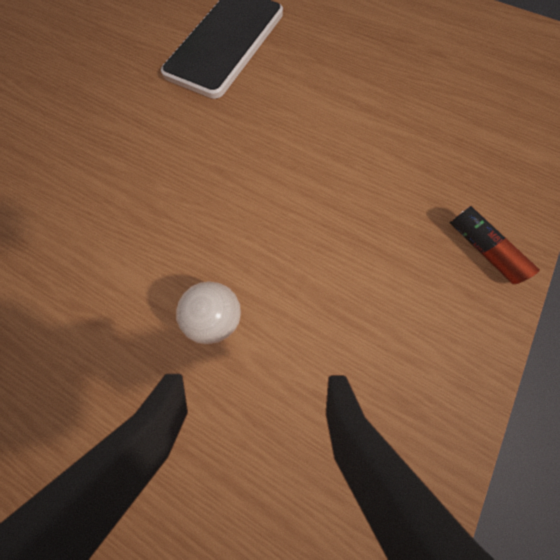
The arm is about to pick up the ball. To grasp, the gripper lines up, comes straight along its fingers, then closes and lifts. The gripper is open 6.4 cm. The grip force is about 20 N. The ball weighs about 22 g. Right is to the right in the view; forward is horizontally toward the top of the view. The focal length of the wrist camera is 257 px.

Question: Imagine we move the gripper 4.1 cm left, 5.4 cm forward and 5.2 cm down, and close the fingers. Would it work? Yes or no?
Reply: Yes
